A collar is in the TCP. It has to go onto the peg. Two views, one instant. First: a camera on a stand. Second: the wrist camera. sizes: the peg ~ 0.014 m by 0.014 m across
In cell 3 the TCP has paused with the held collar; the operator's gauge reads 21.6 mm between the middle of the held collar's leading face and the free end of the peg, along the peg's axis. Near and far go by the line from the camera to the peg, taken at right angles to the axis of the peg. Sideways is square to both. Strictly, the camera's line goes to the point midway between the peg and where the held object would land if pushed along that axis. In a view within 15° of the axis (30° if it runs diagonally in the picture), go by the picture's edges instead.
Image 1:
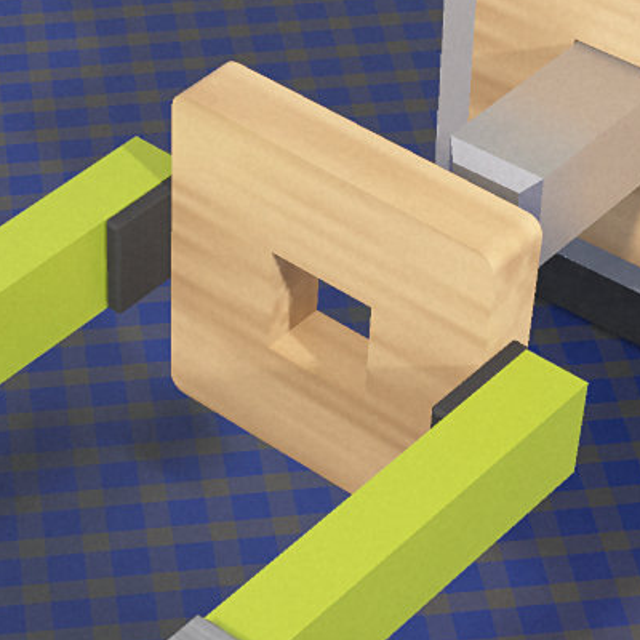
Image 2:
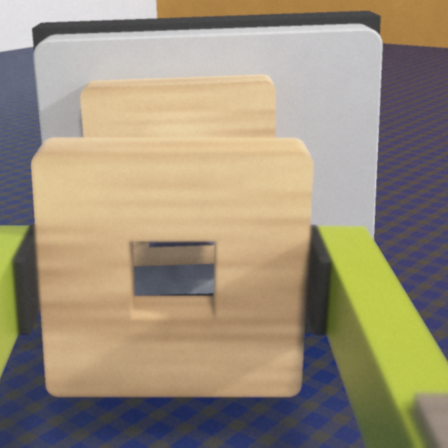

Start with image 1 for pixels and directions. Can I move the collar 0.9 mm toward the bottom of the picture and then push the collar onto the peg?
Not yet. Turn the collar 2° anticlockwise, as seen from its back end. Then make that move, and push it straight on.
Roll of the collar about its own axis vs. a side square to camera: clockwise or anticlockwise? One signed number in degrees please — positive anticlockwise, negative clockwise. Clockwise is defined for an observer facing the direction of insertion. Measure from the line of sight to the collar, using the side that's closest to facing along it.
+35
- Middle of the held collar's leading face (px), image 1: [367, 290]
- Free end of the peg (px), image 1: [483, 210]
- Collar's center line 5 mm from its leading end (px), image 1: [341, 310]
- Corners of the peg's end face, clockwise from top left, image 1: [453, 162], [519, 193], [513, 258], [448, 226]
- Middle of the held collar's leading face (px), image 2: [173, 259]
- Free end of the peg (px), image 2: [180, 219]
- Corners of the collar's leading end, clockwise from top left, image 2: [40, 137], [306, 137], [294, 369], [54, 369]
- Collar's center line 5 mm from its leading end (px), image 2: [173, 270]
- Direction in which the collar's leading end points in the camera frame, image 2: [0.00, -0.32, 0.95]
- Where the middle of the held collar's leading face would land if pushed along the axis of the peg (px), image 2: [175, 218]
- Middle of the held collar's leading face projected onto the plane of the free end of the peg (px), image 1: [476, 205]
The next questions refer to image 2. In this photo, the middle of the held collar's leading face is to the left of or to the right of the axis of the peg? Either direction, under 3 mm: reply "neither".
neither
